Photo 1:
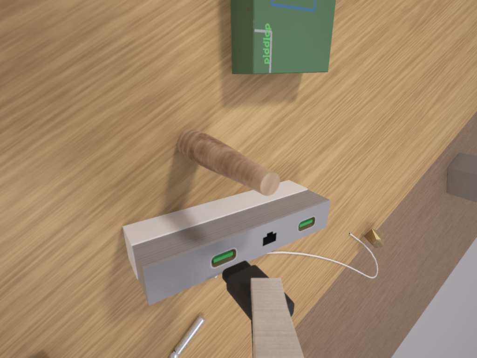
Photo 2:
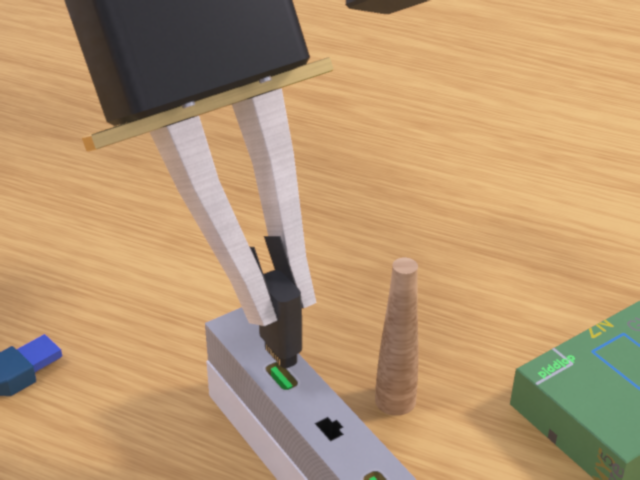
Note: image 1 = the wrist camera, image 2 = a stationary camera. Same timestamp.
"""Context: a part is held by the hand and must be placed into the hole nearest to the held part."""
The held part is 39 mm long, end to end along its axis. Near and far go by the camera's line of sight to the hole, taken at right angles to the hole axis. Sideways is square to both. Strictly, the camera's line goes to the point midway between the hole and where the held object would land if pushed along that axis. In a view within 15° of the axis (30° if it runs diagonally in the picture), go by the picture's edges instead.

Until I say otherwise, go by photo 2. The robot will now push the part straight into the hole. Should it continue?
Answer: Yes. It's lined up and straight, so push it straight in.
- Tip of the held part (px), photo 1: (234, 269)
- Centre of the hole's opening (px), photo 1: (224, 258)
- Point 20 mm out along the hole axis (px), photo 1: (241, 277)
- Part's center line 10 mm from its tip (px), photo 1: (244, 280)
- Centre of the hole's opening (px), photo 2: (281, 375)
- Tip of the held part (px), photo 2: (281, 354)
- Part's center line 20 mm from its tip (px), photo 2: (280, 320)
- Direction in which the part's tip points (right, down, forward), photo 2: [-0.01, 0.78, 0.62]
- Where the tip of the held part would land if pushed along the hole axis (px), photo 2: (281, 375)
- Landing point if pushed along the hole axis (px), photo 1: (224, 258)
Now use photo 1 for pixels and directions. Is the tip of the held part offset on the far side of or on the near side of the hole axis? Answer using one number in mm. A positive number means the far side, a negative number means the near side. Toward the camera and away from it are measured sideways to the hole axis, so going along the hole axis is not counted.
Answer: -0.1
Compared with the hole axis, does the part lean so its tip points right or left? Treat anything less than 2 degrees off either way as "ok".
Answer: ok
